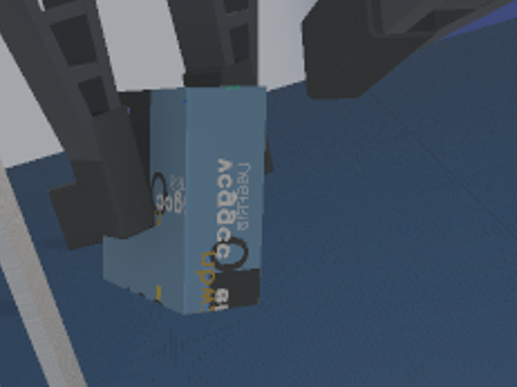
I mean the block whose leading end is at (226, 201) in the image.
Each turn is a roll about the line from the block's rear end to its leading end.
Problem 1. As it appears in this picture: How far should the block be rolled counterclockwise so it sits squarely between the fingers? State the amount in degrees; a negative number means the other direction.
16
